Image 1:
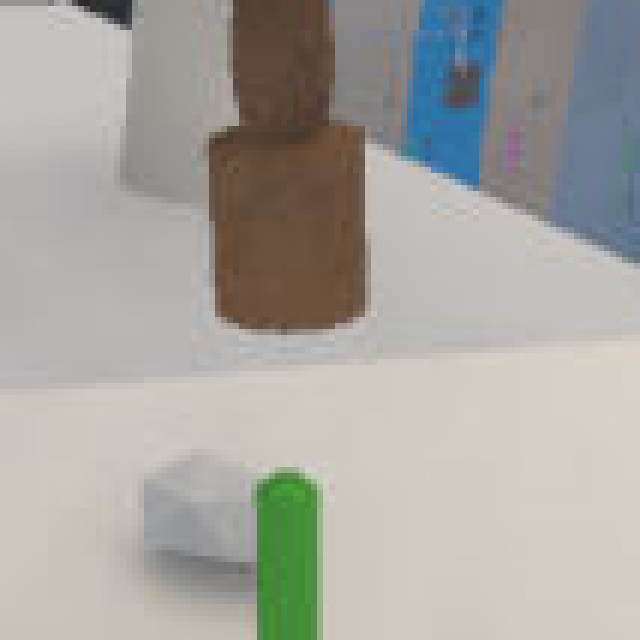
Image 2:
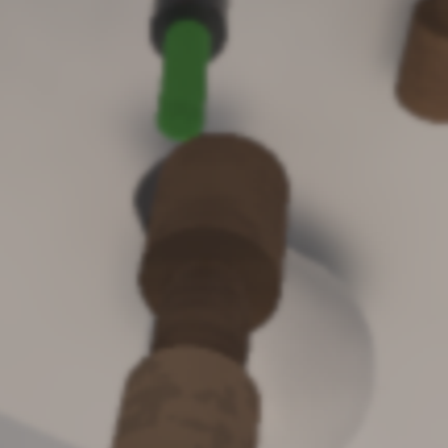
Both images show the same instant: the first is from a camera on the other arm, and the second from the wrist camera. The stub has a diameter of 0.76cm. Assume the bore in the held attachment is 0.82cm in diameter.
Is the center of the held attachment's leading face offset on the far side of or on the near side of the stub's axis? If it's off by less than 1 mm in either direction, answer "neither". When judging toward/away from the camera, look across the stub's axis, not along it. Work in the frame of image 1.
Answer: Far side
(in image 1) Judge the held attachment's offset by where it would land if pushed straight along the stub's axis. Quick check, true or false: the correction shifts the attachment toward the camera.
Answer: True
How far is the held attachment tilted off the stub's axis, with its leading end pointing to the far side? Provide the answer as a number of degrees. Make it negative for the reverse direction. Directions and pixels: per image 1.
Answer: +4
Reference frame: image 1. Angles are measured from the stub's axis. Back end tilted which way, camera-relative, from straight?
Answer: Toward the camera.
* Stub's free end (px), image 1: x=287, y=476
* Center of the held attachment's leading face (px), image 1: x=290, y=308
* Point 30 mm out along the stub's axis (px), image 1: x=285, y=233
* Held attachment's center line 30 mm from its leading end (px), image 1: x=282, y=65
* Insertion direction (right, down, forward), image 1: [0.06, 0.96, 0.26]
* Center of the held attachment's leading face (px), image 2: x=224, y=186
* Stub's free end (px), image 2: x=179, y=127
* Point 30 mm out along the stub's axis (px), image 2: x=168, y=249
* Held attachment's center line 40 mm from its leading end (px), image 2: x=193, y=390
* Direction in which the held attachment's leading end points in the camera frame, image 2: [0.13, -0.49, 0.86]
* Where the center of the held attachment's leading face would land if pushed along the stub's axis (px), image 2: x=227, y=113
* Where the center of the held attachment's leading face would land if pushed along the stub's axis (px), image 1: x=291, y=454
